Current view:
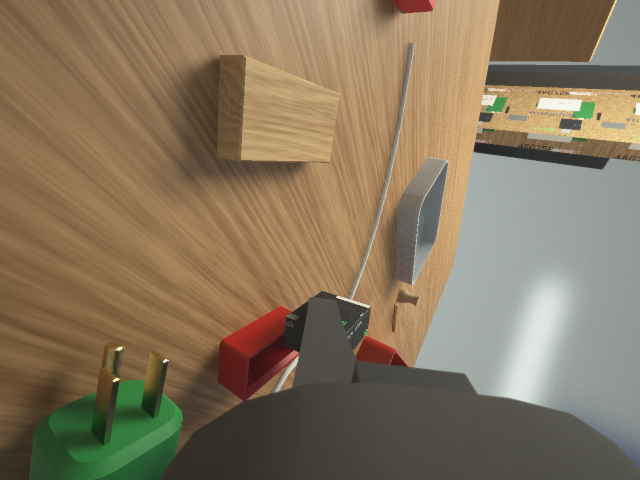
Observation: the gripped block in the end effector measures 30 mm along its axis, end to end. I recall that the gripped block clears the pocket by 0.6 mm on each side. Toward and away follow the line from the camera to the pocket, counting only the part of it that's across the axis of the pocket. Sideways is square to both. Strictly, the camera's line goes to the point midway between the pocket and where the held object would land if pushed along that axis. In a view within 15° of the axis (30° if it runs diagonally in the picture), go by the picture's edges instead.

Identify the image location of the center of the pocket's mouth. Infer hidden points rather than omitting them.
[277, 355]

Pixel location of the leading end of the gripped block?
[303, 315]

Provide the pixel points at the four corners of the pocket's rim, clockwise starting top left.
[252, 360], [300, 325], [297, 351], [249, 391]

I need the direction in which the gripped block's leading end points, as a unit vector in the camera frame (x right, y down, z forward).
[-0.87, -0.20, 0.46]

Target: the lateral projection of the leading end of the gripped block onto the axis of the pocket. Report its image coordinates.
[279, 357]

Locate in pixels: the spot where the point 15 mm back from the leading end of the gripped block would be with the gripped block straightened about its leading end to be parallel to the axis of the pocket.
[328, 327]

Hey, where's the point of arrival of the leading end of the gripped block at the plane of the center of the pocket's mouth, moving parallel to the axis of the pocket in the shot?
[301, 314]

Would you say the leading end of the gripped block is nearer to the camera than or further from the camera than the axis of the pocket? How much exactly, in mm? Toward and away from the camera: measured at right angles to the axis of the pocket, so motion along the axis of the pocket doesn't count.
further, 2.6 mm

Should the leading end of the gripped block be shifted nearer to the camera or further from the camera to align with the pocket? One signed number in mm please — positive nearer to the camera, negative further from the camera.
+2.6

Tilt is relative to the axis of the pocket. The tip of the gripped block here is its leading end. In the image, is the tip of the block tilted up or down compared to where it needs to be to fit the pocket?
down

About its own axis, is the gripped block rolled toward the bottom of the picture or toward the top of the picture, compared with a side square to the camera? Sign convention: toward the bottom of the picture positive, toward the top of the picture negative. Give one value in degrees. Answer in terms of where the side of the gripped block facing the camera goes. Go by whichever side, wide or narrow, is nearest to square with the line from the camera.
+33.8

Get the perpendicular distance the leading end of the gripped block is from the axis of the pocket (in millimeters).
23.0 mm
